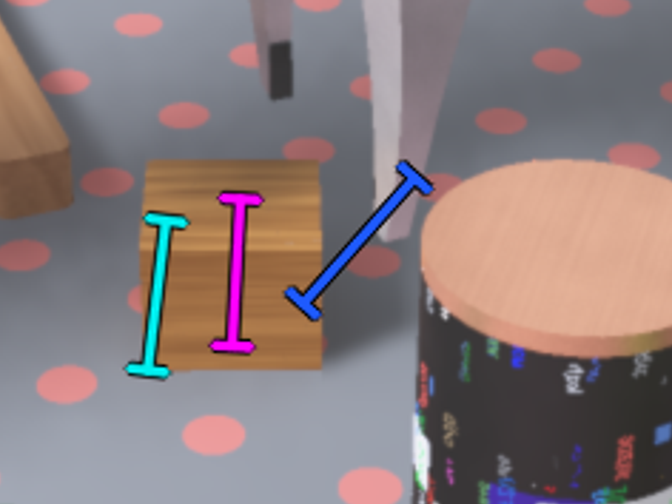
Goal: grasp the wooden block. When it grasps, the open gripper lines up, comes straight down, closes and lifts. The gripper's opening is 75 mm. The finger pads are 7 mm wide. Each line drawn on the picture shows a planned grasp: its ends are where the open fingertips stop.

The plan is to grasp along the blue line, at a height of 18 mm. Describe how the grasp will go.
A finger hits the wooden block on the way in.
